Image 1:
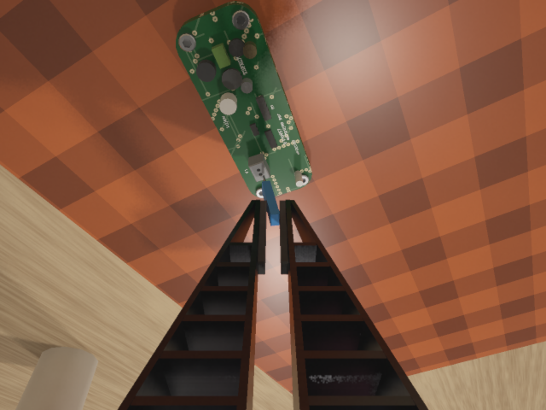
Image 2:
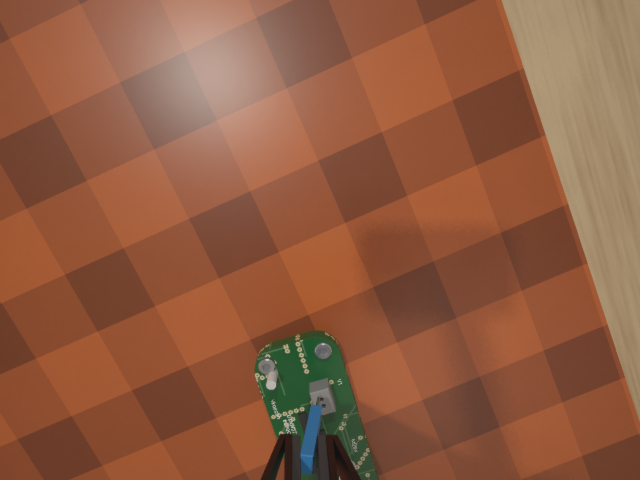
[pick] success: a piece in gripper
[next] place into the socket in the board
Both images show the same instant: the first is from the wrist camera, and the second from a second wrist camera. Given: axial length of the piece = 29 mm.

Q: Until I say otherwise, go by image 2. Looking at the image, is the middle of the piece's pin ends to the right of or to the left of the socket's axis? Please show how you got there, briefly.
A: Tip at [318, 401], socket at [322, 403]
Gap along the axis ≈ 2.3 mm
Pushed straight in, it lands at [318, 398]
Its miss has a component of 4.5 px to the left
Scale that way ≈ 2.9 px/mm
Offset = 4.5 / 2.9 = 1.6 mm
Answer: left

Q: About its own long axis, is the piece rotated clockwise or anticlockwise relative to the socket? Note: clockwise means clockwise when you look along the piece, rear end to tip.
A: clockwise

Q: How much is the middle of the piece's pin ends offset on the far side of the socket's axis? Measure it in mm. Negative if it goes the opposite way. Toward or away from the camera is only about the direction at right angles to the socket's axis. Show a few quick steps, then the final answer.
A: Image 2: tip at [318, 401], socket at [322, 403]
Image 1: tip at [263, 178], socket at [259, 172]
Let g be the gap along the axis, d the offset away from image 2's camera, and s the offset to the right in image 2
s ≈ -1.5 mm
In image 2 it looks -0.5 mm out along the axis: 0.53 g + 0.85 d + 0.01 s = -0.5
In image 1 it looks 2.8 mm out along the axis: 0.58 g - 0.81 d + 0.08 s = 2.8
Solving: g = 2.3 mm, d = -2.0 mm
Answer: -2.0
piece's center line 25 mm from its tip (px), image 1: [273, 213]
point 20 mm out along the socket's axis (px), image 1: [260, 201]
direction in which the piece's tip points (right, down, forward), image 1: [-0.17, -0.60, 0.78]
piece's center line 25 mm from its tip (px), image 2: [307, 455]
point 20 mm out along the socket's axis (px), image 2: [324, 441]
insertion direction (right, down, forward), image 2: [-0.02, -0.18, 0.98]
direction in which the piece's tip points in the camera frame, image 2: [0.11, -0.22, 0.97]
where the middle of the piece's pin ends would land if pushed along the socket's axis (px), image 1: [263, 175]
